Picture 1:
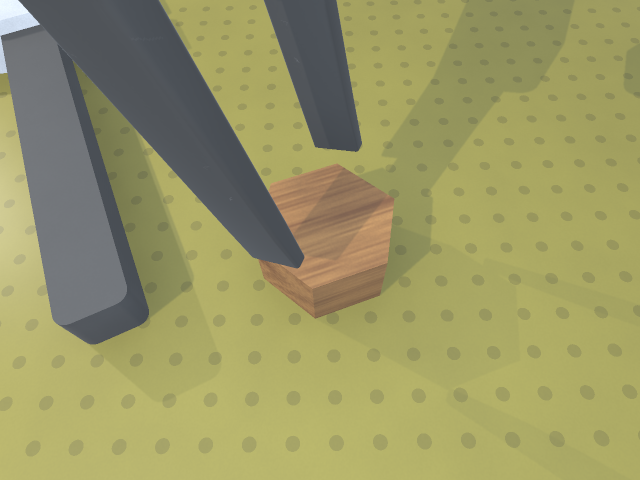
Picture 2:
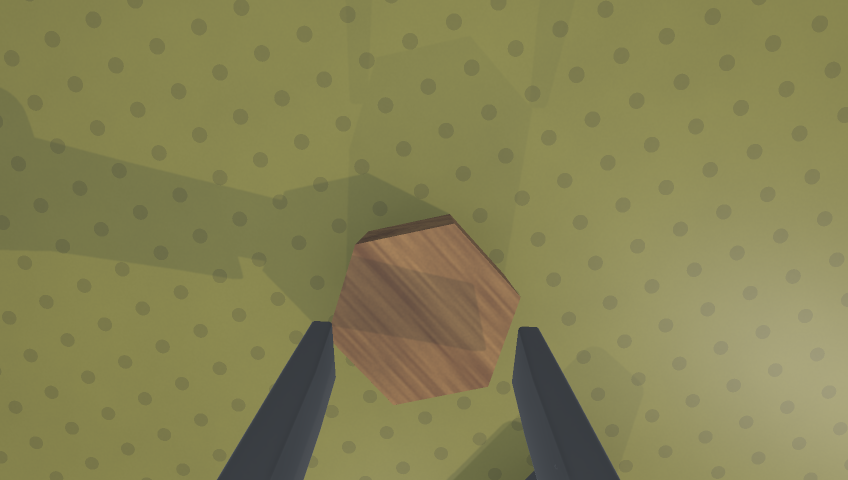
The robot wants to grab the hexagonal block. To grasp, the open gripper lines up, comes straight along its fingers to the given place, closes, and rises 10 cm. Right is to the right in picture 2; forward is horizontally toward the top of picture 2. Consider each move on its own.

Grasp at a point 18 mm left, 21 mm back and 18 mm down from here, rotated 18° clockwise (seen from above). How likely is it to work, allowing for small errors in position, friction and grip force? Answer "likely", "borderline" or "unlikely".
unlikely

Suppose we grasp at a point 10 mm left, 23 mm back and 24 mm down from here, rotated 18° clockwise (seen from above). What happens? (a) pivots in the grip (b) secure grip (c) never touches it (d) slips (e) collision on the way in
d

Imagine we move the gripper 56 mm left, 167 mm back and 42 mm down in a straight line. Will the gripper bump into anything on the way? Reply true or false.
true

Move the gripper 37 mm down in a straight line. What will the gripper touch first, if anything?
The hexagonal block

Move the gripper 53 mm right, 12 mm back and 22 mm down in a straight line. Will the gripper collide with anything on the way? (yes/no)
yes
